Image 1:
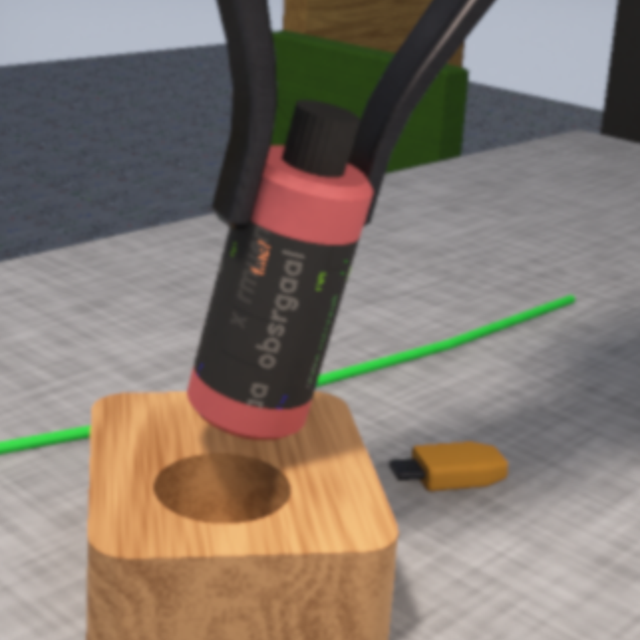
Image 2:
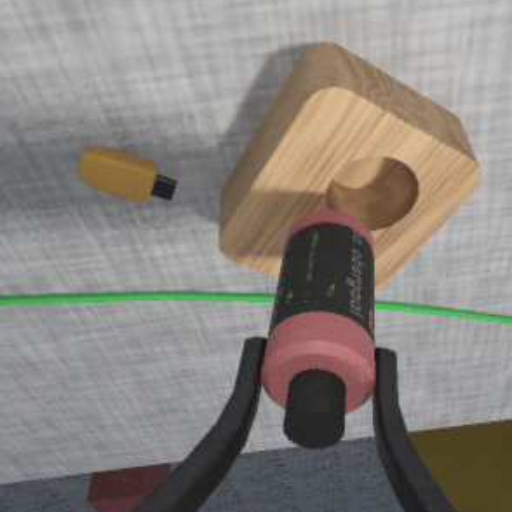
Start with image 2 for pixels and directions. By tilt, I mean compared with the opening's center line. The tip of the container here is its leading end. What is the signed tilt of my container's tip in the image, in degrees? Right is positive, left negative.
6.4°
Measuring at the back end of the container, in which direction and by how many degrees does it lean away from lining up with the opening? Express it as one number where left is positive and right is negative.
+6.4°
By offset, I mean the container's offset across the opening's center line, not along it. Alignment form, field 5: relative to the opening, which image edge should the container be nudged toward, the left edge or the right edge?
Right edge
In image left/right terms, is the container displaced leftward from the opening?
Yes
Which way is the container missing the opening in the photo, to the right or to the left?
It's missing it to the left.
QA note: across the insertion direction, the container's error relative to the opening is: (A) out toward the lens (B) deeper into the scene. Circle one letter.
B
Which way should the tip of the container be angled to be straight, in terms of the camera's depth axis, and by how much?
Toward the camera, 9.4°
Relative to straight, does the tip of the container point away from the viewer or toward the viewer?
away
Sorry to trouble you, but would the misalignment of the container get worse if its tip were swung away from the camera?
Yes
